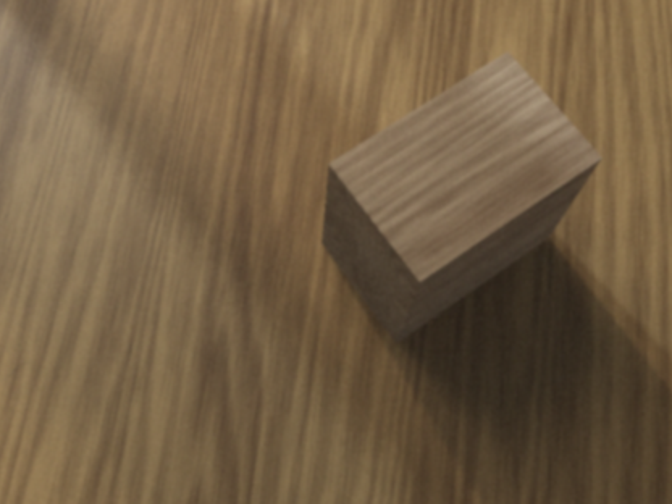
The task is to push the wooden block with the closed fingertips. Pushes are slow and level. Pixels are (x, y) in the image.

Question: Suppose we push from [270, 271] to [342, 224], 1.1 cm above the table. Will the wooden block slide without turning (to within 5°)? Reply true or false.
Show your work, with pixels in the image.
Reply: In the image, it goes mostly right.
The center of mass is at [449, 204]. Projected to the push's height, it's at [440, 227].
The push's line passes above the center of mass.
Pushing right, above the center of mass, turns it clockwise.
Answer: false
